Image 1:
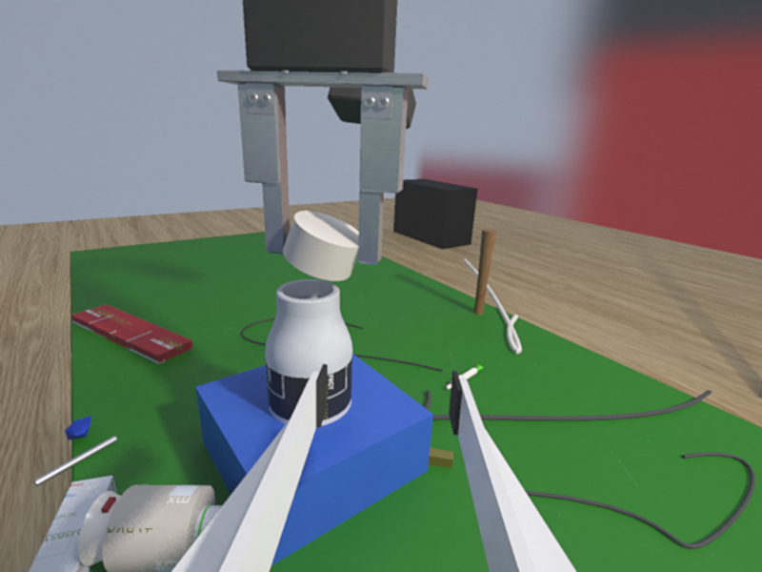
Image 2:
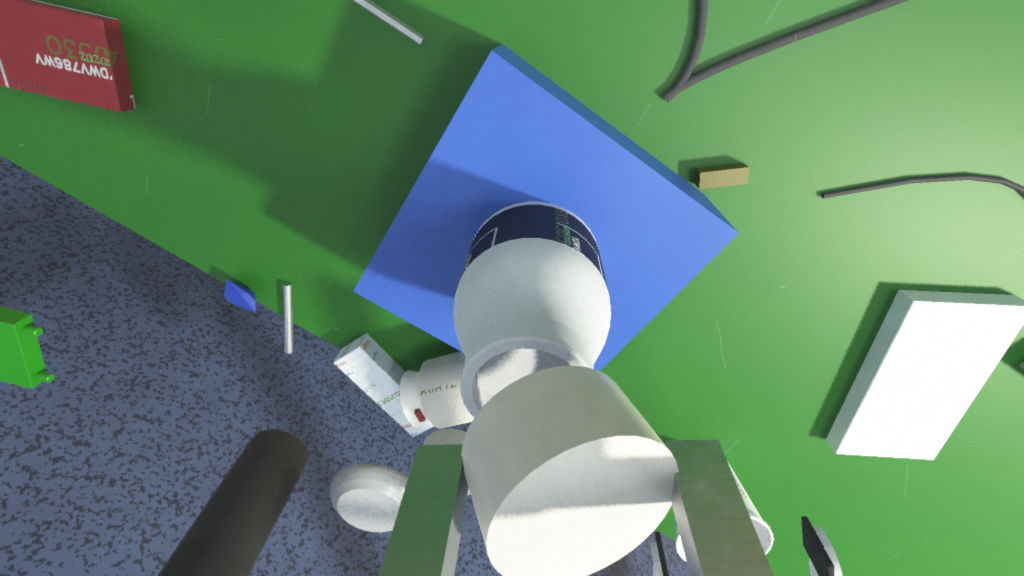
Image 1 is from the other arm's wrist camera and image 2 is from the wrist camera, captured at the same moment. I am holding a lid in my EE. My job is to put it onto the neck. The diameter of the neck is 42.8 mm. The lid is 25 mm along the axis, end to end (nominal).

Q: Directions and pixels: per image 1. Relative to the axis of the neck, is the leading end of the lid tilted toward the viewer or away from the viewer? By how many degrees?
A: away, 9°
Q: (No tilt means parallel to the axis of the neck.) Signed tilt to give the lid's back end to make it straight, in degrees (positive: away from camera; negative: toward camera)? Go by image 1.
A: +9°
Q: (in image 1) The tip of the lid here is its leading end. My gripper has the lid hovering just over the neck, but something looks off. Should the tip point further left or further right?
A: Further right.
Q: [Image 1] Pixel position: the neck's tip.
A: (308, 289)
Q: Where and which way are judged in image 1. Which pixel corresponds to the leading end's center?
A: (317, 261)
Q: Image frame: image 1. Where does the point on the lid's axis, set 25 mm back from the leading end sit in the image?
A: (330, 228)
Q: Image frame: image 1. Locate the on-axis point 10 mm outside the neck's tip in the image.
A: (307, 275)
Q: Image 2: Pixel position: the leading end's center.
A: (547, 436)
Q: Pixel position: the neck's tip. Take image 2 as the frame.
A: (527, 393)
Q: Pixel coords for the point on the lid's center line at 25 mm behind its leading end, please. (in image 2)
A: (587, 515)
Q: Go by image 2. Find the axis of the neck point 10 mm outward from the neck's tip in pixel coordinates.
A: (526, 417)
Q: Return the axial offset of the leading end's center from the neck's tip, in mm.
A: 20.3 mm
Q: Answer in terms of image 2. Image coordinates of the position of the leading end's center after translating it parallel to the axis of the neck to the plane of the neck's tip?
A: (546, 386)
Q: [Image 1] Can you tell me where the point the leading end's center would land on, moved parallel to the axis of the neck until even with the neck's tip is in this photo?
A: (318, 289)
